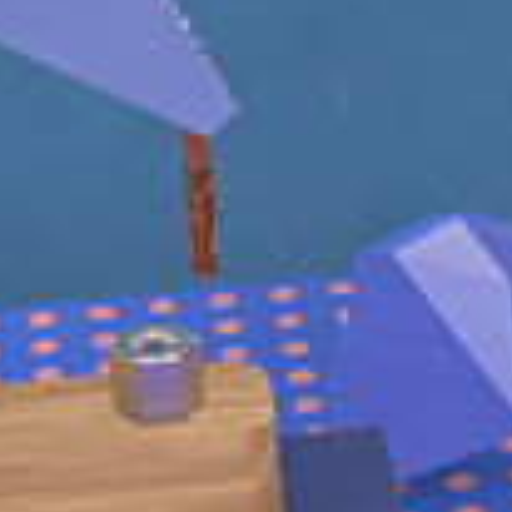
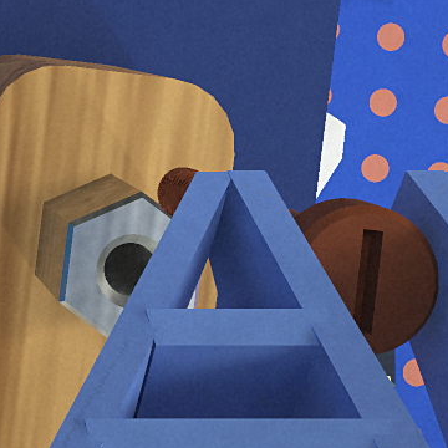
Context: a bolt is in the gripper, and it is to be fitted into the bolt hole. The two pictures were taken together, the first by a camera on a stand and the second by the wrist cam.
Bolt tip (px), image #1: x=205, y=272
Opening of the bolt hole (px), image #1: x=153, y=340
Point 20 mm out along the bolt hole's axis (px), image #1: x=141, y=213
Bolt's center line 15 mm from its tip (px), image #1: x=198, y=174
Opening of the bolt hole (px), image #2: x=133, y=271
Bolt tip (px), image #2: x=182, y=192
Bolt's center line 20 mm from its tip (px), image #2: x=285, y=241
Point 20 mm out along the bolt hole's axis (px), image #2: x=215, y=338
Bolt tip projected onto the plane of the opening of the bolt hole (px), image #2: x=145, y=173
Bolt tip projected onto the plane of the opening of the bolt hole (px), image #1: x=211, y=334
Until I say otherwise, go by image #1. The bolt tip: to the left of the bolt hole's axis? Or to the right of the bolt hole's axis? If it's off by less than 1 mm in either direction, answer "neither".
Right
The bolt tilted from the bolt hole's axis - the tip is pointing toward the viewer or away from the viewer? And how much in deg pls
1.0 deg toward
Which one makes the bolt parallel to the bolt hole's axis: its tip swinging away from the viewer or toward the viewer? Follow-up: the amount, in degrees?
1.0 deg away
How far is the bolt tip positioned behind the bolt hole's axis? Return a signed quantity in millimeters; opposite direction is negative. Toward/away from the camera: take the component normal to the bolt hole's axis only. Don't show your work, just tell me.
0.3
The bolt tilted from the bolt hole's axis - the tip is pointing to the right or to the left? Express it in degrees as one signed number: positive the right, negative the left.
-0.6
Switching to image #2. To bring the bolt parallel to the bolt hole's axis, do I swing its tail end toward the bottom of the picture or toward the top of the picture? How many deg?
0.8 deg down
